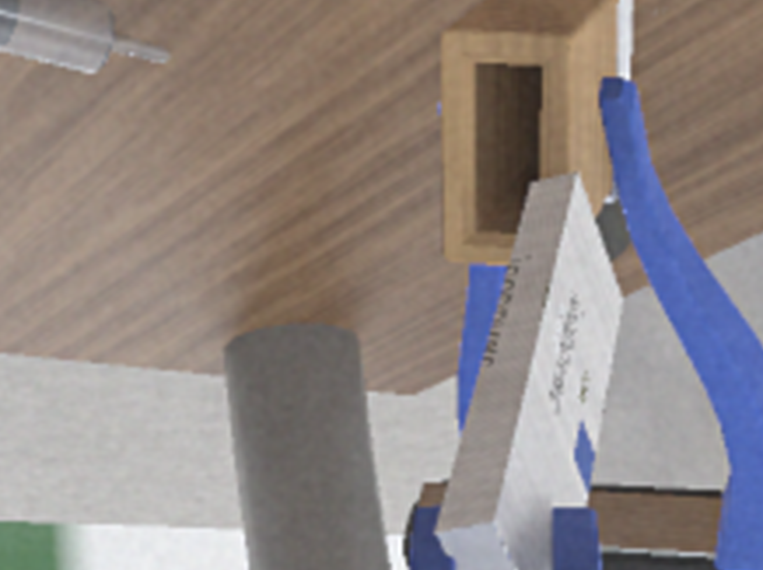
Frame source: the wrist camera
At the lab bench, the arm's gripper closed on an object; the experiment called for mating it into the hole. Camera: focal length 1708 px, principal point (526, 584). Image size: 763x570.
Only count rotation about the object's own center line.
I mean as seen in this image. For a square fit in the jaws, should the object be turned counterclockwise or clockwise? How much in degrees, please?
Clockwise, 20°

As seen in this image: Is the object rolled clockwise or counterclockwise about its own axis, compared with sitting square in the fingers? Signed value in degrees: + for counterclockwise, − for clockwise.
20
